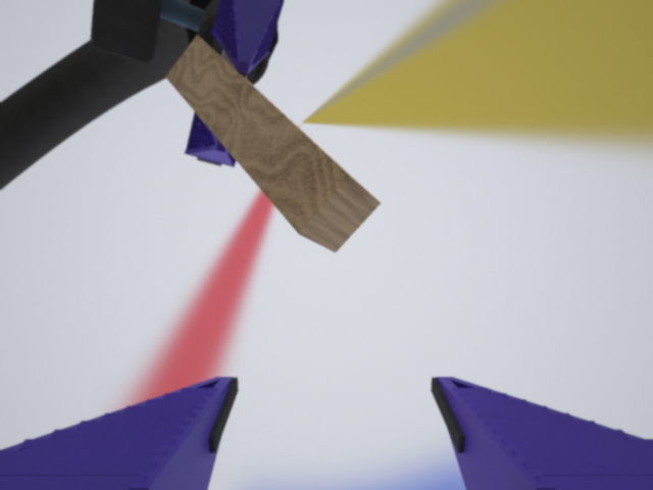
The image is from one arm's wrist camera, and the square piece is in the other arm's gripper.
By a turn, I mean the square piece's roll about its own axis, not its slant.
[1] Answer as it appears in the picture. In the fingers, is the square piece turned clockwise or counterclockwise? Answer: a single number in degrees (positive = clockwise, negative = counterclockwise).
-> 26

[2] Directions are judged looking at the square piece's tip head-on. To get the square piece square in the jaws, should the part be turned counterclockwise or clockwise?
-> counterclockwise
